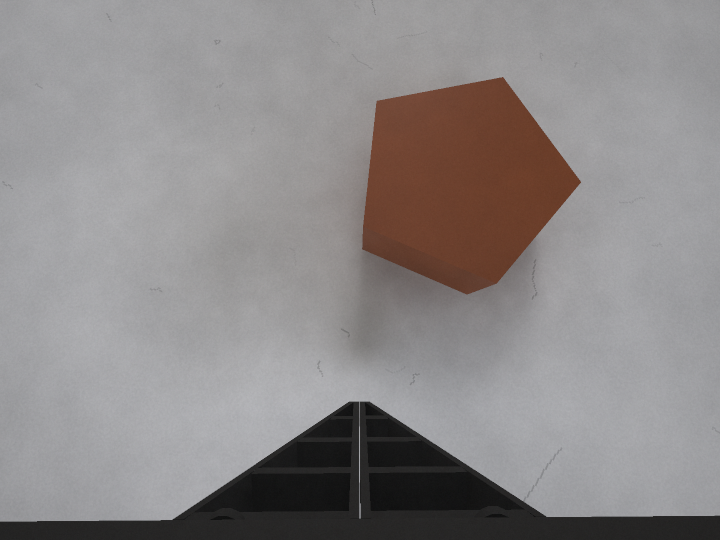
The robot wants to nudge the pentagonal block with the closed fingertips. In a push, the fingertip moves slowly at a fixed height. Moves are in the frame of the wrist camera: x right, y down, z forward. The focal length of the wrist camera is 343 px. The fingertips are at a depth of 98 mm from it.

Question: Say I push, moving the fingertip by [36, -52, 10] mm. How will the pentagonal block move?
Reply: It slides, and turns counterclockwise by about 20° (seen from above).

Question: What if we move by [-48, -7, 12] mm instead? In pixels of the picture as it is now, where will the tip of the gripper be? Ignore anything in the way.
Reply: [208, 373]

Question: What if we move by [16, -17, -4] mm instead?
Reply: [417, 354]

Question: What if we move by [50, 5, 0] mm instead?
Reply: [535, 430]
